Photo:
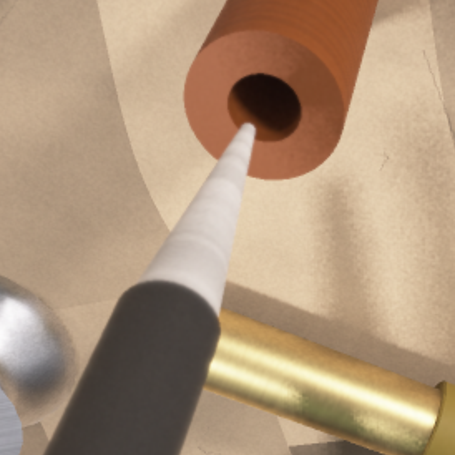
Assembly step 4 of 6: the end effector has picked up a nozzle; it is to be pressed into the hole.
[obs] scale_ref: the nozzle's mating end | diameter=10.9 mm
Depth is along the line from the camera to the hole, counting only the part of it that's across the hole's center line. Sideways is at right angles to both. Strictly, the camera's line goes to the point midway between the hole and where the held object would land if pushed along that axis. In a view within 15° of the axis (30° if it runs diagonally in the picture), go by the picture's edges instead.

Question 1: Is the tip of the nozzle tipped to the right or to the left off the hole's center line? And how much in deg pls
0.0 degrees
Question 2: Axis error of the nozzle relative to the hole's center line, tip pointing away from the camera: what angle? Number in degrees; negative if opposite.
0.0
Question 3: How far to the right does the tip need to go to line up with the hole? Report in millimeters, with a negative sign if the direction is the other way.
+1.1
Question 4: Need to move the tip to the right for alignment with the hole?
Yes
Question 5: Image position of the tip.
(247, 130)
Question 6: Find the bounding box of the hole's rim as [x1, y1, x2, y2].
[227, 73, 301, 142]
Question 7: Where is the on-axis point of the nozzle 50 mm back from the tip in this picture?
(172, 313)
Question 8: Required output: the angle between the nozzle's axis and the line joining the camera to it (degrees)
28.0 degrees
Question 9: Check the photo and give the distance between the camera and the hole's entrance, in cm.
20.2 cm
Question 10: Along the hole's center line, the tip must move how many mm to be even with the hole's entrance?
7.8 mm
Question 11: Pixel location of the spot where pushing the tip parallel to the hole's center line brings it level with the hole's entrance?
(257, 108)
